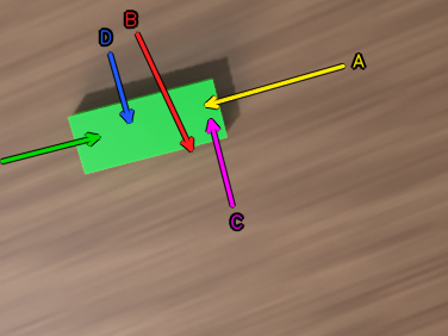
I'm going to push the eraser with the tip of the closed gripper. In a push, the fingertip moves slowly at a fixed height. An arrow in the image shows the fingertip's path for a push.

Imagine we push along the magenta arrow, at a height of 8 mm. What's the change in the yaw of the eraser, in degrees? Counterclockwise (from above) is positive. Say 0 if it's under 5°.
22
